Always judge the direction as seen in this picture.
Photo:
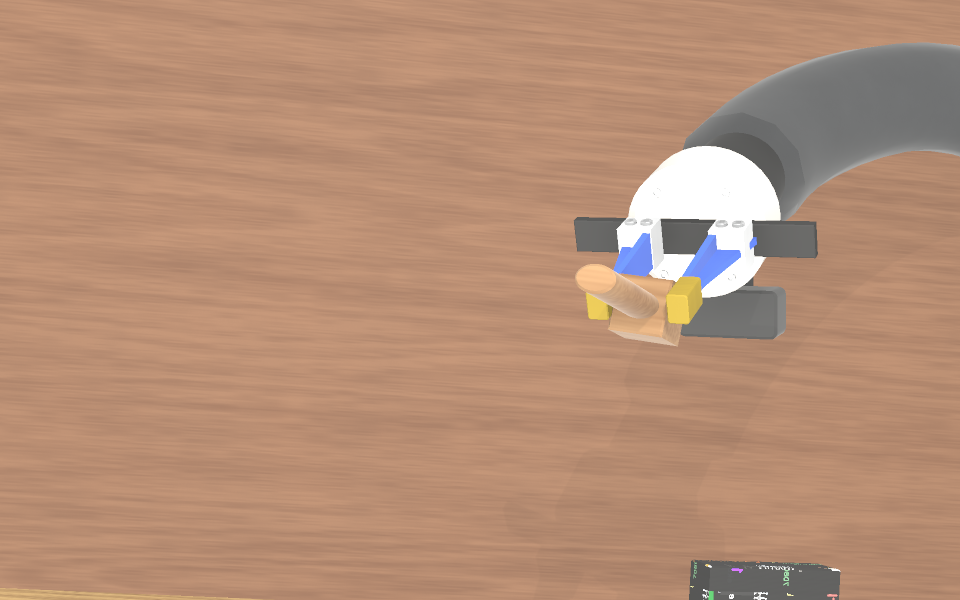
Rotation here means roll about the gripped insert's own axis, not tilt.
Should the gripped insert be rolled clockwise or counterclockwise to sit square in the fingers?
counterclockwise

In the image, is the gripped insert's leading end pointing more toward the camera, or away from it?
toward

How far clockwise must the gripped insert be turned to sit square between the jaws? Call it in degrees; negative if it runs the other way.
-6
